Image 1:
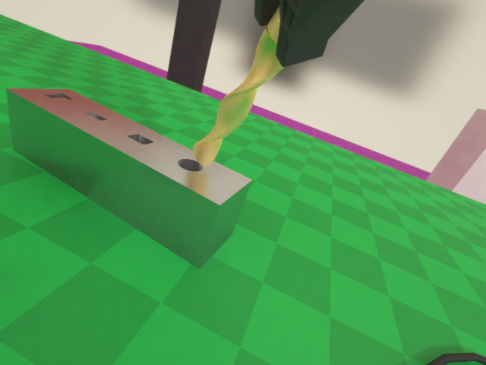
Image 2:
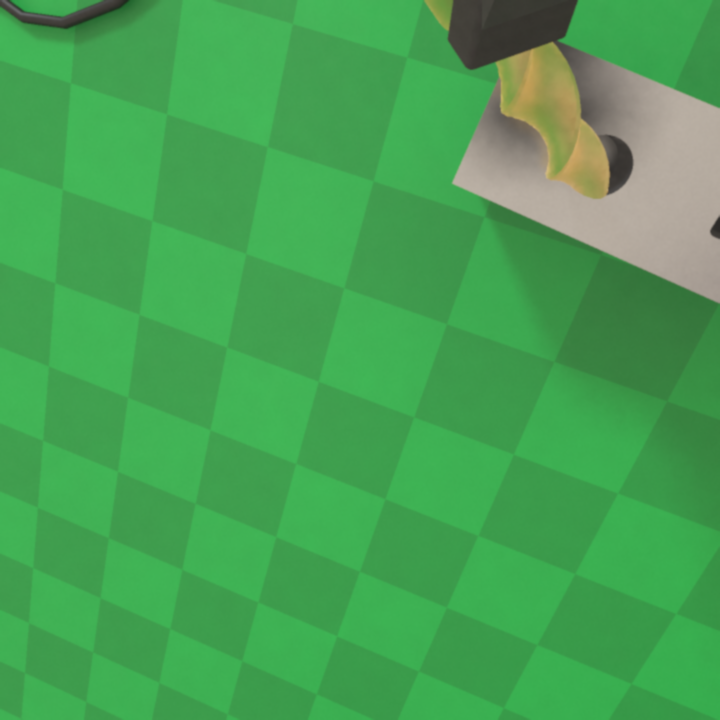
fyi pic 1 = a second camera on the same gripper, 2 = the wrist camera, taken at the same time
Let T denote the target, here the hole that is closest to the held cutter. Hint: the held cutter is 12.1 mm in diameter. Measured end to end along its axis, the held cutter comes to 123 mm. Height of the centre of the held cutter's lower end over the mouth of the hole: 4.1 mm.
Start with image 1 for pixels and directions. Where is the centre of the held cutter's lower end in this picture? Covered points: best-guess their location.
(200, 157)

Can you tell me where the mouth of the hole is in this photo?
(190, 164)

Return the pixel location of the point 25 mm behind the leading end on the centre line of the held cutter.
(221, 126)

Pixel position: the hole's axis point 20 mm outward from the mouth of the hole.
(199, 127)

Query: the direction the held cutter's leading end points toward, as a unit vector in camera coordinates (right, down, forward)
[-0.50, 0.48, 0.72]

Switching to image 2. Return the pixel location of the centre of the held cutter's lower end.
(584, 180)

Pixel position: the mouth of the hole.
(601, 166)

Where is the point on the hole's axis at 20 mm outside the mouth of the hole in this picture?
(610, 172)

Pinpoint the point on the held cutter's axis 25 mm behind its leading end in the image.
(558, 133)

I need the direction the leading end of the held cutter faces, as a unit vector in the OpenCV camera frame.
[0.49, 0.11, 0.86]

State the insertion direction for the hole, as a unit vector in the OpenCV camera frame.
[0.26, -0.34, 0.91]

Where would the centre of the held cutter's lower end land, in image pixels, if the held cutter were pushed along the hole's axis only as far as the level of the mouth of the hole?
(583, 179)

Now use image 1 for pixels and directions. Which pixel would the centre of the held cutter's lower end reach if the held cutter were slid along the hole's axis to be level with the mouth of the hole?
(198, 164)

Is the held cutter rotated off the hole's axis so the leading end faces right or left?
left

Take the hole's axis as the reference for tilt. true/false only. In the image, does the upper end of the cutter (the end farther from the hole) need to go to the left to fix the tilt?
true

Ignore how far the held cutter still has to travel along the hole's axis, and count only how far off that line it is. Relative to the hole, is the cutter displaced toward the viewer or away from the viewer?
Away from the viewer

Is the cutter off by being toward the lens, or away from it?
Away from the lens, 2.4 mm.

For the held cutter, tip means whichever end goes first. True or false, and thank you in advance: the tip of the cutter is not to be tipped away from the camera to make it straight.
True

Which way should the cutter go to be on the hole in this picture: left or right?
left

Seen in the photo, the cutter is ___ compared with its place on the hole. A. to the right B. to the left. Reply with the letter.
A
